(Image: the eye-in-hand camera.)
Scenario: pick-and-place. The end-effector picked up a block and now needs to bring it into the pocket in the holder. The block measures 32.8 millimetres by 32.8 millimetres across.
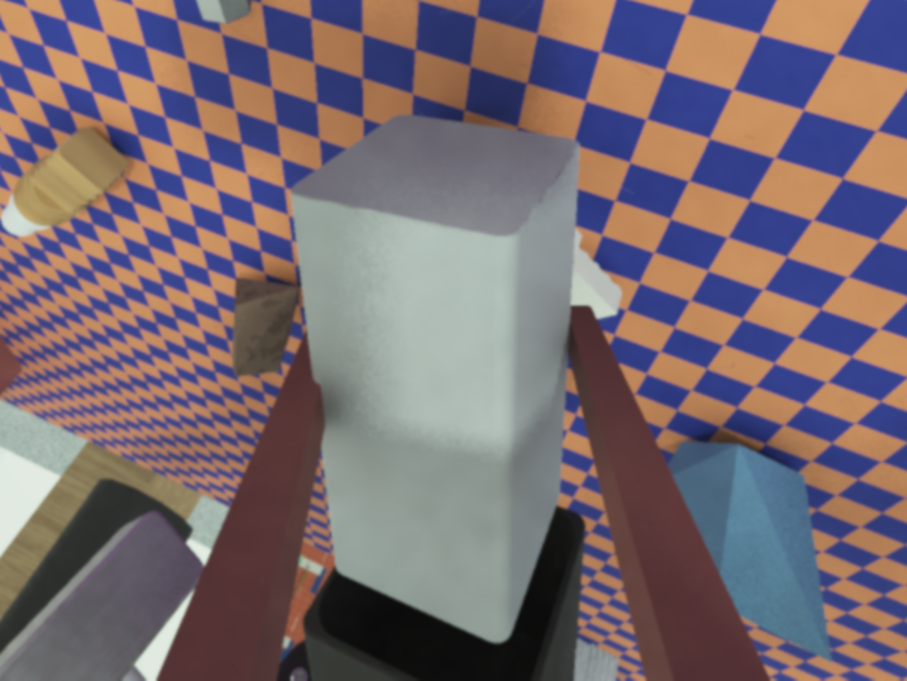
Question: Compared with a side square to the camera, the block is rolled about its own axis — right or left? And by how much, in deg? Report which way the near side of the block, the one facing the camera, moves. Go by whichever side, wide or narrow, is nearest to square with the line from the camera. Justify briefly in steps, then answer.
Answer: Across its tip, its midline runs from [376, 495] to [537, 559]
Square to the camera, that would run from [365, 528] to [540, 523]
So it's rolled about 25° left
Answer: 25° left
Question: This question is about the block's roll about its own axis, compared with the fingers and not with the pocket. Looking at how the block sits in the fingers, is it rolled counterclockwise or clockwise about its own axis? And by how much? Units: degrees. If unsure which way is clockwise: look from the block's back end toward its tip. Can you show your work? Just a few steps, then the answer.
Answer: Across its tip, its midline runs from [376, 495] to [537, 559]
Square in the fingers, that would run from [365, 527] to [541, 523]
So it's rolled about 25° clockwise
Answer: 25° clockwise
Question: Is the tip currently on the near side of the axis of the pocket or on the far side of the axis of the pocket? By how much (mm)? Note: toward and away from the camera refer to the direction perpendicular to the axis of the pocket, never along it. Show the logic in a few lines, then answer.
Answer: Tip at [453, 525], pocket at [452, 567]
Gap along the axis ≈ 9.5 mm
Pushed straight in, it lands at [454, 560]
Its miss has a component of 6.8 px to the far side
Scale that way ≈ 5.02 px/mm
Offset = 6.8 / 5.02 = 1.4 mm
Answer: 1.4 mm to the far side
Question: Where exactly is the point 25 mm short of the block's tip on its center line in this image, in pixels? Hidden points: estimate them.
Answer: [450, 423]
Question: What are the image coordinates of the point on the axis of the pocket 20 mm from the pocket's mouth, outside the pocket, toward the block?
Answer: [449, 491]
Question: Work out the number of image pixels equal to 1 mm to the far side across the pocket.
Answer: 5.1
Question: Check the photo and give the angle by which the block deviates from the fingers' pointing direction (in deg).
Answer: 90
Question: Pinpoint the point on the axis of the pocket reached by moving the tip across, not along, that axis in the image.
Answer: [451, 532]
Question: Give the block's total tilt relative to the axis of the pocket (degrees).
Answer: 1
